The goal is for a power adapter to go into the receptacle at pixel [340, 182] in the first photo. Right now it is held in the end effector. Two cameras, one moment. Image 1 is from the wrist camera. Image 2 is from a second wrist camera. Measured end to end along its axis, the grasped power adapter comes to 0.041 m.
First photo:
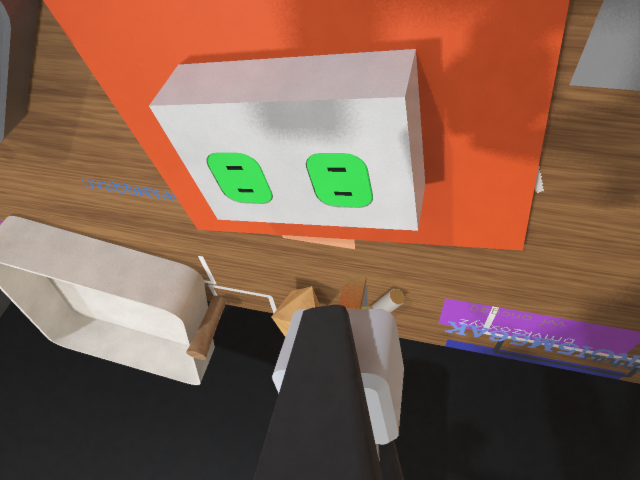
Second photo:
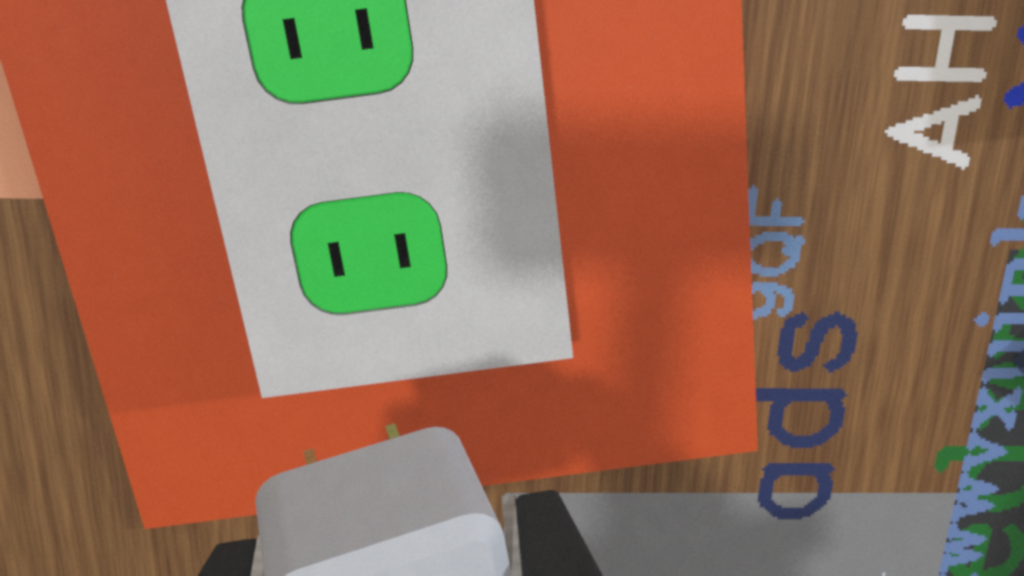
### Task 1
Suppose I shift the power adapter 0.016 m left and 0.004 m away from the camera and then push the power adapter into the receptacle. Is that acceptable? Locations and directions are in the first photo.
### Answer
No. Tilt the power adapter's back end 15° away from the camera, pivoting on its tip. Turn it 3° clockwise, as seen from its back end. Then make that move, and slide it straight in.

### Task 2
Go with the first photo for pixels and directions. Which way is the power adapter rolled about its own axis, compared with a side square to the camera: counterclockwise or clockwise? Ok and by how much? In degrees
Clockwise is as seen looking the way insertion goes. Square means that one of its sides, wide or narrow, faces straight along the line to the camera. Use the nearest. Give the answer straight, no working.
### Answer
Counterclockwise, 17°
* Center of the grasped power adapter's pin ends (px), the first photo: [359, 292]
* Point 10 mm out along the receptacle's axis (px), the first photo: [333, 202]
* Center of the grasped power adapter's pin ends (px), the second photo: [353, 452]
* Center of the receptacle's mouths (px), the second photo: [369, 255]
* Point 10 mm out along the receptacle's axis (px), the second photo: [364, 273]
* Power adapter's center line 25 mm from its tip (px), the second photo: [383, 555]
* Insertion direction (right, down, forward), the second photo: [-0.04, -0.36, 0.93]
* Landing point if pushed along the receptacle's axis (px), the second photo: [378, 333]
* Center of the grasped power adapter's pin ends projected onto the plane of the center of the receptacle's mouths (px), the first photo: [383, 185]

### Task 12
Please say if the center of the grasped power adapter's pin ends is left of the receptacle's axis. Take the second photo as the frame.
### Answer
No

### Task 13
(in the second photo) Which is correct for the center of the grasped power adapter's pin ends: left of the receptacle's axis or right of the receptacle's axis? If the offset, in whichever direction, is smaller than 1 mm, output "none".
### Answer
Right
